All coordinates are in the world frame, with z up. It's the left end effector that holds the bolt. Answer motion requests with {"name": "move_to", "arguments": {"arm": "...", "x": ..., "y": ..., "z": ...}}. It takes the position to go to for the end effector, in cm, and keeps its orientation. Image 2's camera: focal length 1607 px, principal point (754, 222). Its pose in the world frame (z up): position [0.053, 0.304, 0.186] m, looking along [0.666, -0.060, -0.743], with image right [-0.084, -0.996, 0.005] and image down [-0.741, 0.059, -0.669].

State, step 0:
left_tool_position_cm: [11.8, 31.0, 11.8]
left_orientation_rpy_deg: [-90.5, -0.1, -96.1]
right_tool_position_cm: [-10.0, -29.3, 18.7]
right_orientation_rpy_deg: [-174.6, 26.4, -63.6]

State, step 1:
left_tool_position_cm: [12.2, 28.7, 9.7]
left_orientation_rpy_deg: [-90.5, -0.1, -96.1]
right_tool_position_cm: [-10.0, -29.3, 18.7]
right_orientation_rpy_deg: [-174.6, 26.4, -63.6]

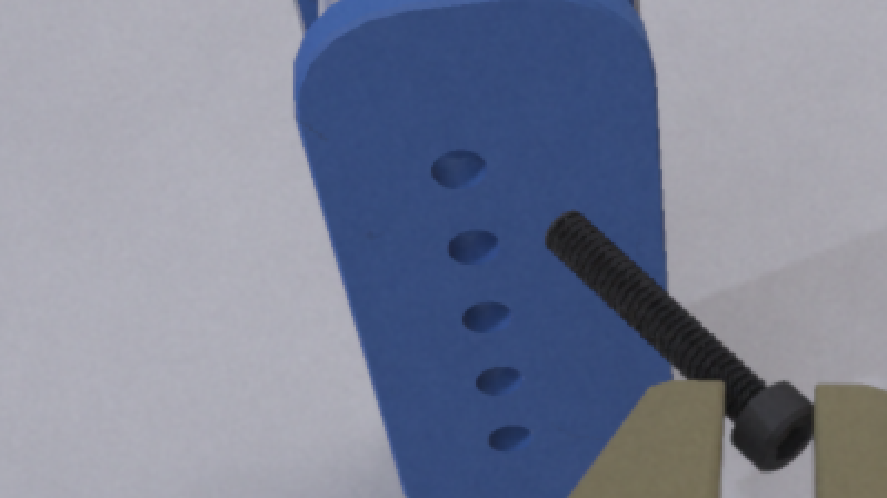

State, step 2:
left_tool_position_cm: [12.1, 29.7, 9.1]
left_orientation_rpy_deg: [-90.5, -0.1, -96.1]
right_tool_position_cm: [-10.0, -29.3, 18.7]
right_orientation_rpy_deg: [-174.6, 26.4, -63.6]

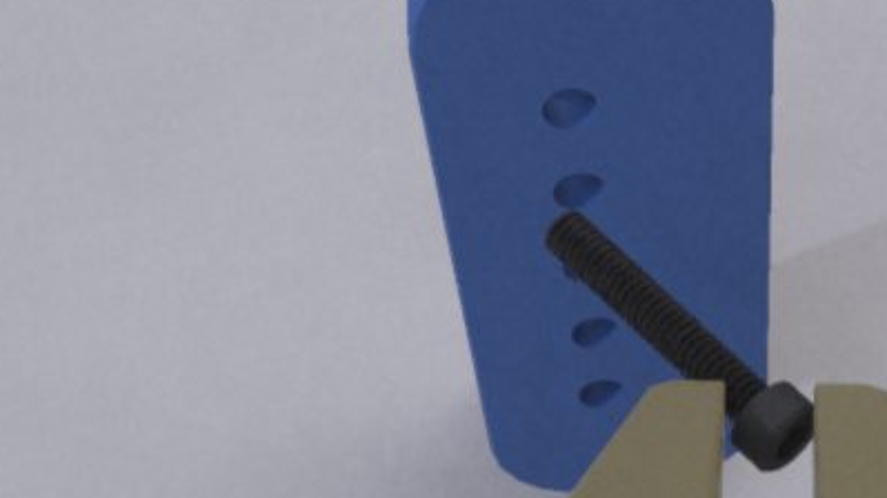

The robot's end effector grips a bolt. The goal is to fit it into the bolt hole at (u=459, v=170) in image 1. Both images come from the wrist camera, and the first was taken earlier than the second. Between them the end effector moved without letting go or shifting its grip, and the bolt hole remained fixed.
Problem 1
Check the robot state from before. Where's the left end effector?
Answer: [12.1, 29.7, 9.1]
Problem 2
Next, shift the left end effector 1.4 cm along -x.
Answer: {"name": "move_to", "arguments": {"arm": "left", "x": 10.7, "y": 29.7, "z": 9.1}}
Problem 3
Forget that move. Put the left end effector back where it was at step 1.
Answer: {"name": "move_to", "arguments": {"arm": "left", "x": 12.2, "y": 28.7, "z": 9.7}}
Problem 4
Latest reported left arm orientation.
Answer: [-90.5, -0.1, -96.1]
